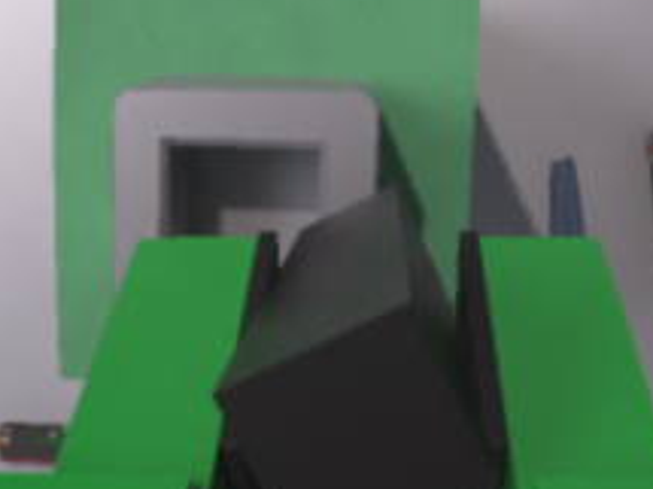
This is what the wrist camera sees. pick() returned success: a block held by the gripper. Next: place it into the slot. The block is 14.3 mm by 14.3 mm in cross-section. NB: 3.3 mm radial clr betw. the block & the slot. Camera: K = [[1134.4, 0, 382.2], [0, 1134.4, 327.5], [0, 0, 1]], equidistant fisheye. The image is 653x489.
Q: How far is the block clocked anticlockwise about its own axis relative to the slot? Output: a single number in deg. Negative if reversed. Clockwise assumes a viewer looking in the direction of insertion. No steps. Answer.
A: +28.1
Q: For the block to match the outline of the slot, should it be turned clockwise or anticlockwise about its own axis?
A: clockwise
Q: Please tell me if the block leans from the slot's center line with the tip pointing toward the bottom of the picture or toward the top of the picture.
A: down
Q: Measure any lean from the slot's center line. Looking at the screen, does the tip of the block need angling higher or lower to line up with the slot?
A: Higher
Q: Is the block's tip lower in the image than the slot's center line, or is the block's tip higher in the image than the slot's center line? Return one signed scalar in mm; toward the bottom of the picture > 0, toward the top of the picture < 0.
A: +4.1
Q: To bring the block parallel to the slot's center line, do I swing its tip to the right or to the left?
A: left
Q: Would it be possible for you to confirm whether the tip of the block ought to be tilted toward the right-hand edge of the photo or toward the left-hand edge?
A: It ought to be tilted toward the left-hand edge.
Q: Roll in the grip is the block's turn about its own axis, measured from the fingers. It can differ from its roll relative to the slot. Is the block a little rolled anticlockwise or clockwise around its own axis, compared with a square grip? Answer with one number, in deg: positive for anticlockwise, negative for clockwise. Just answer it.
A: +25.6
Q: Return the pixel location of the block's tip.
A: (371, 253)
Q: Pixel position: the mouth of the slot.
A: (241, 222)
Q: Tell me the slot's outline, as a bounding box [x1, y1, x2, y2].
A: [167, 145, 319, 298]
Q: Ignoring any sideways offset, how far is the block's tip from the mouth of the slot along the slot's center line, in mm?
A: Can't tell exactly when looking along the axis: roughly 0 to 6 mm. A side view would help.
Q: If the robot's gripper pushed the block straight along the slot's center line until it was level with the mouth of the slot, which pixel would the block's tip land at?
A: (370, 250)
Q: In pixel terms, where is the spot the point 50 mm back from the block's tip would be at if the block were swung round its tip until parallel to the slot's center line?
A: (383, 365)
